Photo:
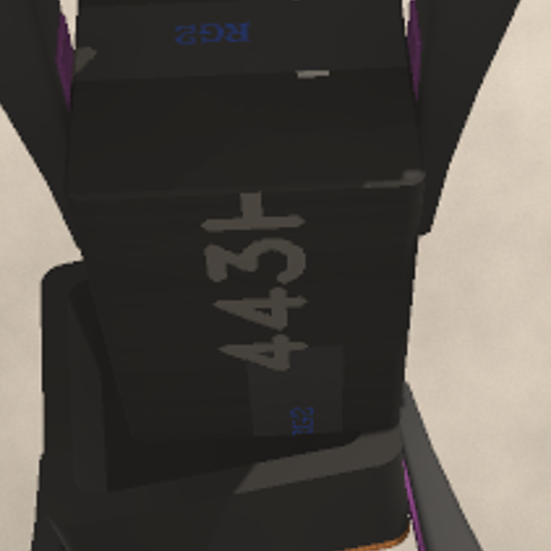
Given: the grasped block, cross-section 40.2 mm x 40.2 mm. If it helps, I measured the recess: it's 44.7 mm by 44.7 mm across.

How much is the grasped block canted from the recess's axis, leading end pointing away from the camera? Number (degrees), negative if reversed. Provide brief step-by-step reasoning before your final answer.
Leading end at [262, 328]
50 mm back along its center line: [242, 81]
If it were straight, that would be at [198, 64]
The difference has a component of 25.0 px toward the camera
At about 5.16 px/mm, that's 25.0 / 5.16 = 4.8 mm
Its rear end leans asin(4.8 / 50) = 6° that way, so its leading end points away from the camera
Final answer: 6

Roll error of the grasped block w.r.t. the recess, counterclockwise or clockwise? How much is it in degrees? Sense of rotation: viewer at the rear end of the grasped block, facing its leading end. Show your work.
Across its leading end, its midline runs from [137, 334] to [386, 322]
Matched to the recess, that would run from [137, 344] to [384, 311]
So it's rolled about 6° clockwise
Final answer: Clockwise, 6 deg

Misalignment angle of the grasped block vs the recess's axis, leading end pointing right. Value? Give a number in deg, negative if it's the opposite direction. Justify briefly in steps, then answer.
Leading end at [262, 328]
50 mm back along its center line: [242, 81]
If it were straight, that would be at [198, 64]
The difference has a component of 37.0 px right
At about 8.22 px/mm, that's 37.0 / 8.22 = 4.5 mm
Its rear end leans asin(4.5 / 50) = 5° that way, so its leading end points left
Final answer: -5

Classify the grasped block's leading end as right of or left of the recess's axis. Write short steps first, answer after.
Leading end at [262, 328], recess at [207, 356]
Gap along the axis ≈ 3.6 mm
Pushed straight in, it lands at [265, 342]
Its miss has a component of 59.6 px right
Scale that way ≈ 6.27 px/mm
Offset = 59.6 / 6.27 = 9.5 mm
Final answer: Right

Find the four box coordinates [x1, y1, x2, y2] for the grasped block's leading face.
[134, 227, 397, 441]

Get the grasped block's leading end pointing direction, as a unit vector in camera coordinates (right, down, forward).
[0.01, 0.52, 0.86]
